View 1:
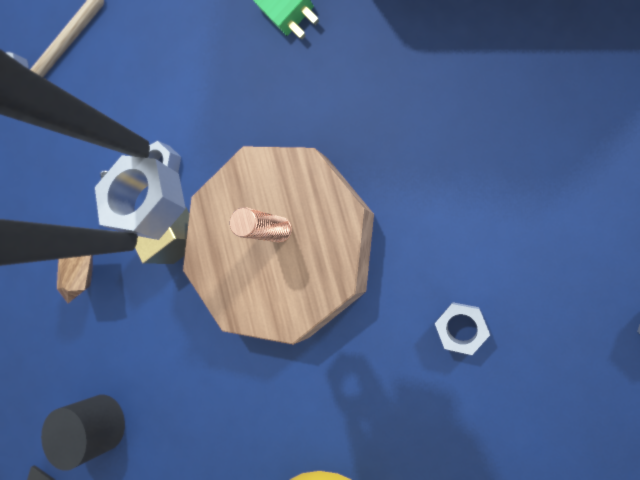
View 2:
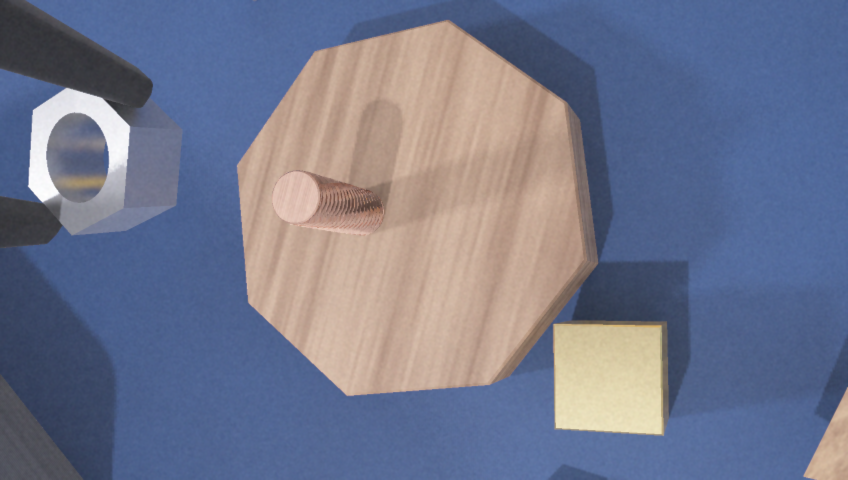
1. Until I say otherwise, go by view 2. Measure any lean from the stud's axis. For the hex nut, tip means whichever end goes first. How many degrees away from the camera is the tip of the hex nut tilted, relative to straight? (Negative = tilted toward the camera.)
-5°
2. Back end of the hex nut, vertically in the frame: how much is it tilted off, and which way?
9°, down
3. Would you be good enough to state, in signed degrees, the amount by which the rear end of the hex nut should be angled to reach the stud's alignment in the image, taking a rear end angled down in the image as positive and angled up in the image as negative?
-9°
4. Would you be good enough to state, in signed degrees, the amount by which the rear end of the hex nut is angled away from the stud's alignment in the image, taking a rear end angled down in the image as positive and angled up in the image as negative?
+9°
